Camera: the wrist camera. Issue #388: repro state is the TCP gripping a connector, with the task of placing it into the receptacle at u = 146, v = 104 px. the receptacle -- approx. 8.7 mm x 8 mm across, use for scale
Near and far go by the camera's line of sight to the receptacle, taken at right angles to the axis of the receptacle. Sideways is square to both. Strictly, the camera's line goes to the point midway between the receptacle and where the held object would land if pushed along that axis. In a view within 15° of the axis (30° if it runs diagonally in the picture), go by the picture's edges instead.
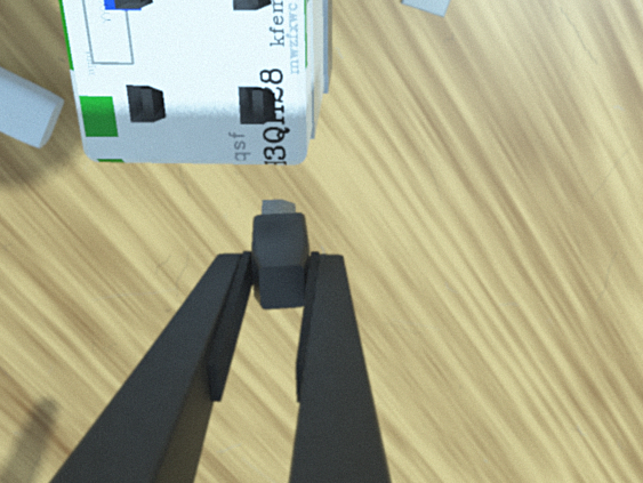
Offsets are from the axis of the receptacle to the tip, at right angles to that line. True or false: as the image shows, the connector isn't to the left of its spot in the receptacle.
True
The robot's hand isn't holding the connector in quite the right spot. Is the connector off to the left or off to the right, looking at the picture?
It's off to the right.
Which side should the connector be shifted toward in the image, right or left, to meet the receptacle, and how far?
Left, 36.6 mm
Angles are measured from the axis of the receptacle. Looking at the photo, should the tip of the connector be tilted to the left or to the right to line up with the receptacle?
To the right.
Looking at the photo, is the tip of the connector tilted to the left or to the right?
To the left.
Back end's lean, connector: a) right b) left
a
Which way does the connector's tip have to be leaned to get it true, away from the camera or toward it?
Toward
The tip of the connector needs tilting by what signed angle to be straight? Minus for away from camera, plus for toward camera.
+8°
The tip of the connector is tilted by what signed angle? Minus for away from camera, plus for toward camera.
-8°
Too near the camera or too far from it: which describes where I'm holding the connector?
Too far from it.
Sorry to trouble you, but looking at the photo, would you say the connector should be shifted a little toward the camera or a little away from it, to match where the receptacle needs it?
toward
